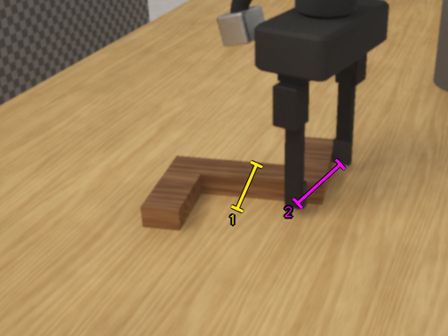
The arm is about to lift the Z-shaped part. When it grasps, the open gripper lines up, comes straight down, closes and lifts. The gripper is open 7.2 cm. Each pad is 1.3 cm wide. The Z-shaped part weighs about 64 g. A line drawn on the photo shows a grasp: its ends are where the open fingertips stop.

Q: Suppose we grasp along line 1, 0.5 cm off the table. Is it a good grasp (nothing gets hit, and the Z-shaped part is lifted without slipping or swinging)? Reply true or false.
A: true
